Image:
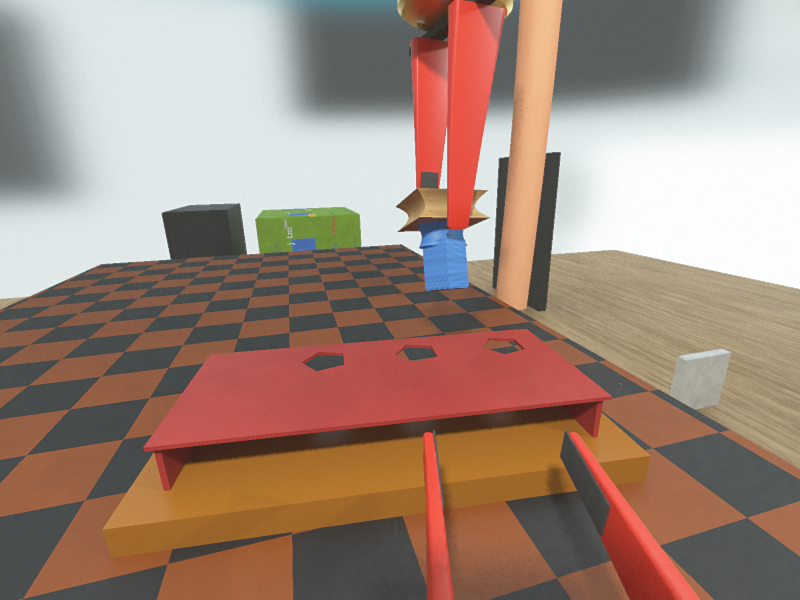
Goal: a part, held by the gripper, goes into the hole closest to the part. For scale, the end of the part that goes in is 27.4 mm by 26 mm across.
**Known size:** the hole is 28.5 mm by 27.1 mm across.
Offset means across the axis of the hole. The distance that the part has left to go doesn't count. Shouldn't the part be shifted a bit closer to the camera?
Yes

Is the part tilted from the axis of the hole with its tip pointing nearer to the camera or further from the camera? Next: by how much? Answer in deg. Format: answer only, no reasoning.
nearer, 18°

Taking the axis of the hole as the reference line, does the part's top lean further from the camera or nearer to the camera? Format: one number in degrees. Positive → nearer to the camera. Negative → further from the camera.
-18

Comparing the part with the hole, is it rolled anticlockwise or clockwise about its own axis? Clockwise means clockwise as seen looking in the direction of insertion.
anticlockwise

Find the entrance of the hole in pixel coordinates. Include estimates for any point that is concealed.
[416, 352]

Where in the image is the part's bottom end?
[446, 289]

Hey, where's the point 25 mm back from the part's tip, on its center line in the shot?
[443, 250]

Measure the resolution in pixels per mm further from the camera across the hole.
0.6

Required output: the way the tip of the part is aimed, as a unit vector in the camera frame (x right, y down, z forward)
[0.07, 1.00, -0.01]

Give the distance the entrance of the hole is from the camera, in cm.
26.5 cm

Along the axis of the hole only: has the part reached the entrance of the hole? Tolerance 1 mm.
no

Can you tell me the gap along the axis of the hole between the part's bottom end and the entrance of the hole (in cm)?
4.29 cm

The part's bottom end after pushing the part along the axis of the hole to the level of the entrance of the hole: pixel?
[445, 350]
